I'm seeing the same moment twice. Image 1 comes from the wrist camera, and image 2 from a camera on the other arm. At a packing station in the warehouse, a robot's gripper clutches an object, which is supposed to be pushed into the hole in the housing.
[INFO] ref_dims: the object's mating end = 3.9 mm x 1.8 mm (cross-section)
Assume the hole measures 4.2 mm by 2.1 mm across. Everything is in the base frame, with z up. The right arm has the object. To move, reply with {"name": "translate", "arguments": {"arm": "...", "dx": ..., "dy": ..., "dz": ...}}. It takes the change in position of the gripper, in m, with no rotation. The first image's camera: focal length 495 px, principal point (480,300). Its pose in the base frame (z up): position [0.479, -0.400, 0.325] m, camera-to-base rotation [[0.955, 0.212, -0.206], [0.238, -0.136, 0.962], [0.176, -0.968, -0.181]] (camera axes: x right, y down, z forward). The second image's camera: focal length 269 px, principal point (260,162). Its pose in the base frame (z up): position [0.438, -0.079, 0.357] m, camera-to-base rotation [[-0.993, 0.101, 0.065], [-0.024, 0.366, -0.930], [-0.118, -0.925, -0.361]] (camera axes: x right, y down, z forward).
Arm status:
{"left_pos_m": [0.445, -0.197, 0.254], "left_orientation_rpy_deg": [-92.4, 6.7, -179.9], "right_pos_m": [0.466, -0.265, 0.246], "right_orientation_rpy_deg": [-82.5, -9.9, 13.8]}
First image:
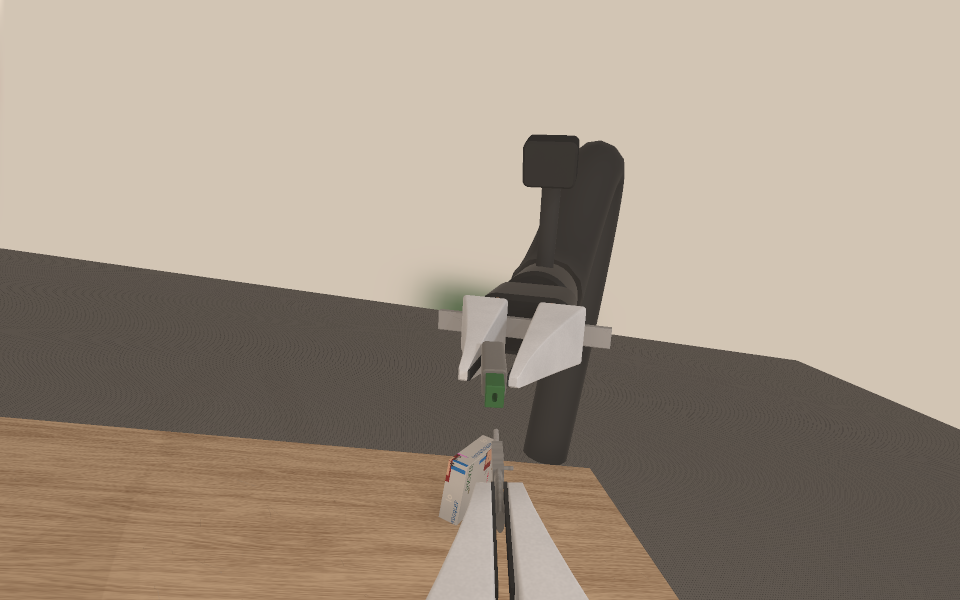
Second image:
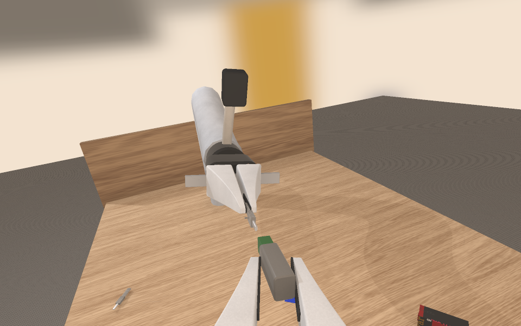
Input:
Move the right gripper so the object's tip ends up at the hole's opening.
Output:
{"name": "translate", "arguments": {"arm": "right", "dx": -0.006, "dy": 0.022, "dz": 0.004}}
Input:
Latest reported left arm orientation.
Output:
[-92.4, 6.7, -179.9]
